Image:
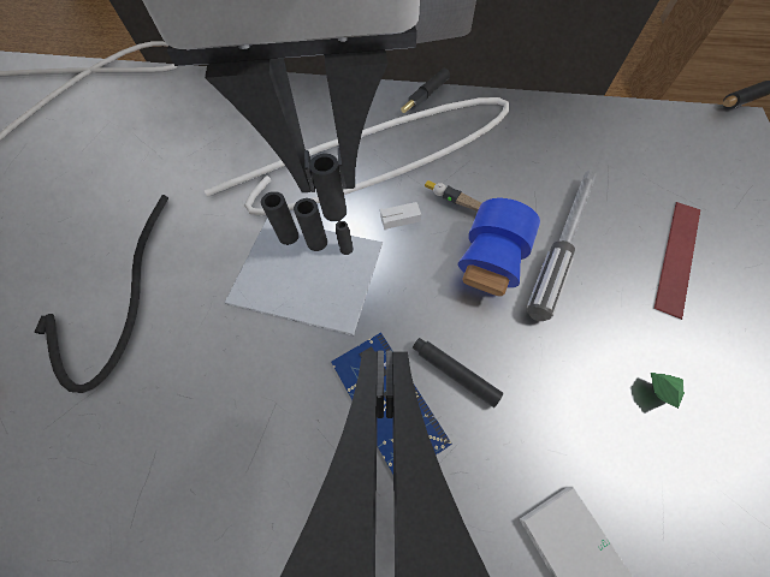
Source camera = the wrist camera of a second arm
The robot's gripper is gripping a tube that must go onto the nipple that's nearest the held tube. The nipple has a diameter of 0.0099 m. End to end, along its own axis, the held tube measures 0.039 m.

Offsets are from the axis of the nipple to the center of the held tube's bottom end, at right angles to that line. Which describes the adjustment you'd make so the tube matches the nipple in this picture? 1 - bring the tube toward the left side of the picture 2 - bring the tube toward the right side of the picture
2
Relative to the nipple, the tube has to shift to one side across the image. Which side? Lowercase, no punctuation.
right
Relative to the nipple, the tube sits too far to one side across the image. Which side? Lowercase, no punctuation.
left
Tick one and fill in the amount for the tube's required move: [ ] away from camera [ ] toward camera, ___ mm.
Toward camera, 2.2 mm
